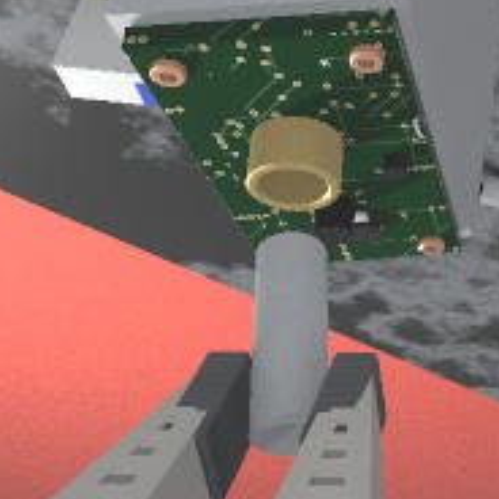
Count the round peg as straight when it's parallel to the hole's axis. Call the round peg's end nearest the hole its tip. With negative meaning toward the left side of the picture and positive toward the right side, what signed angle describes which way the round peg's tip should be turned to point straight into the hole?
+3°
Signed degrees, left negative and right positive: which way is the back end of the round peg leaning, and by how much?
+3°
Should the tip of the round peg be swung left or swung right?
It should be swung right.
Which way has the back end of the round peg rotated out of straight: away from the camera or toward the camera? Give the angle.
Toward the camera, 12°
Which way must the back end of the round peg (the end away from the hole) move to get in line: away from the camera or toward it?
Away from the camera
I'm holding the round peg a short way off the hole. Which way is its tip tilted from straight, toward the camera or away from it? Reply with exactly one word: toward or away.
away
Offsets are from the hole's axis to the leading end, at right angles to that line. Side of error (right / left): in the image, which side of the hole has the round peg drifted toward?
Right
